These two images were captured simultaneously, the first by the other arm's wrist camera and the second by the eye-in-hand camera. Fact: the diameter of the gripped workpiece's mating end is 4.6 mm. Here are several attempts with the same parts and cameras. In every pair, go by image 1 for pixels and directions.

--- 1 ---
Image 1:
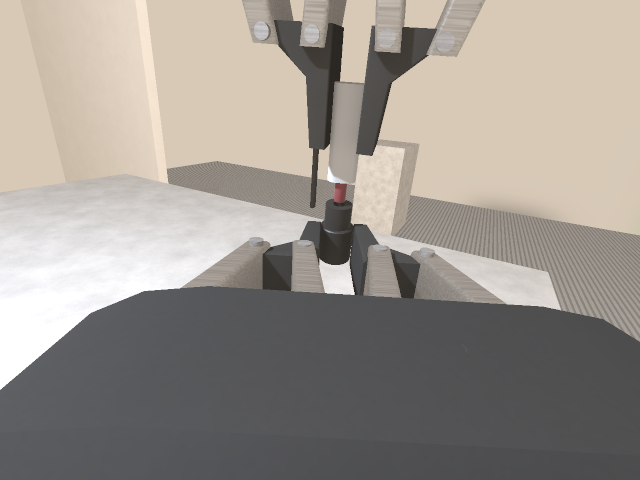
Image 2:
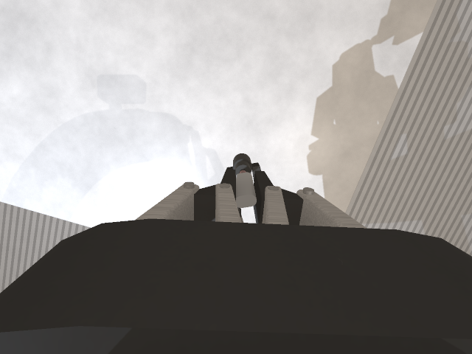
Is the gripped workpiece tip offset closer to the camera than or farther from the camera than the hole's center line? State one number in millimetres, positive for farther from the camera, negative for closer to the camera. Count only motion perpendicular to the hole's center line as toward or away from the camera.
0
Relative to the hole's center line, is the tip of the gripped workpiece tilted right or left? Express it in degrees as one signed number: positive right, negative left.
0
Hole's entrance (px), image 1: [339, 203]
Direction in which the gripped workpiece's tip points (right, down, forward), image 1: [-0.06, 0.85, 0.52]

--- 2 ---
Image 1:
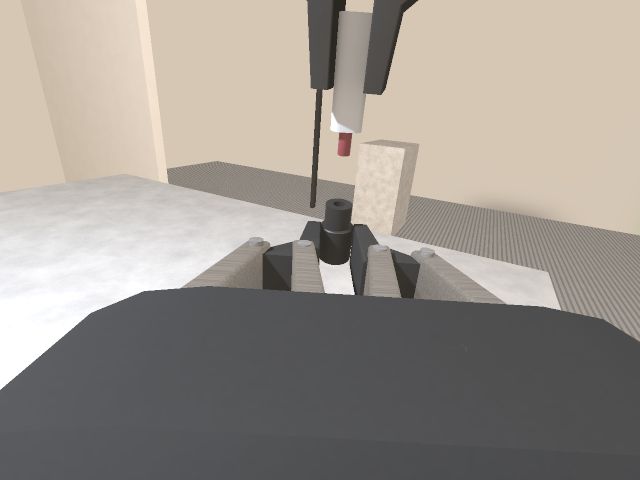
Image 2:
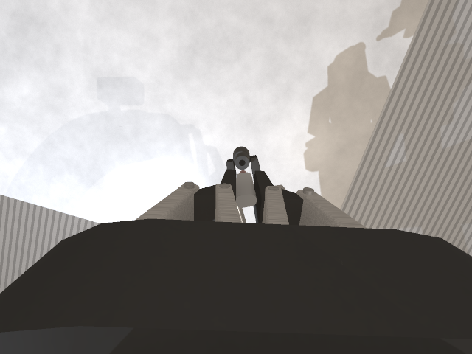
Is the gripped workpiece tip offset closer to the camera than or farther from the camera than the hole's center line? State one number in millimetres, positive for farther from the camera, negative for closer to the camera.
-1
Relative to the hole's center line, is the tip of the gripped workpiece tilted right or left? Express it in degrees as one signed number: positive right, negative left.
0
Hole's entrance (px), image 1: [339, 203]
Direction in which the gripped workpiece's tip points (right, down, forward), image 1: [-0.06, 0.85, 0.52]

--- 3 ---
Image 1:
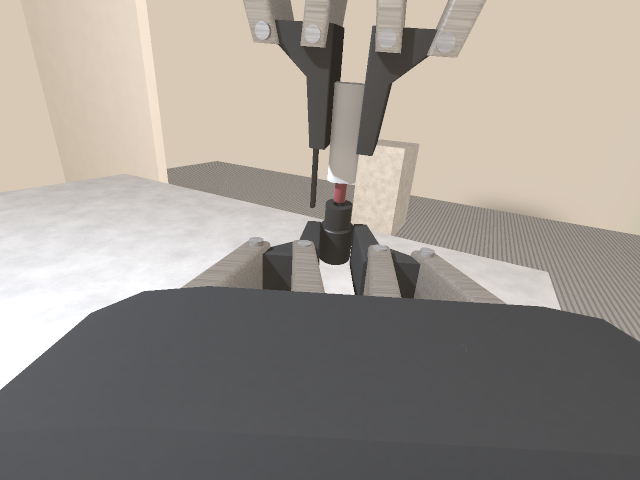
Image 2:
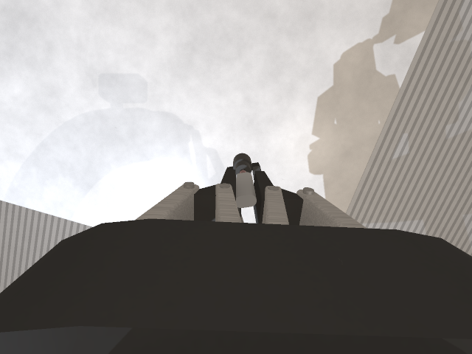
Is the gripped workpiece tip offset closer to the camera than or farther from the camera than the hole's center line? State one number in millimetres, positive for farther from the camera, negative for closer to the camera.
0
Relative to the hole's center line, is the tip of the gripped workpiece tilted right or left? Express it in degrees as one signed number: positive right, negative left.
0
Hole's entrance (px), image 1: [339, 203]
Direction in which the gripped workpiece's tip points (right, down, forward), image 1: [-0.06, 0.85, 0.52]
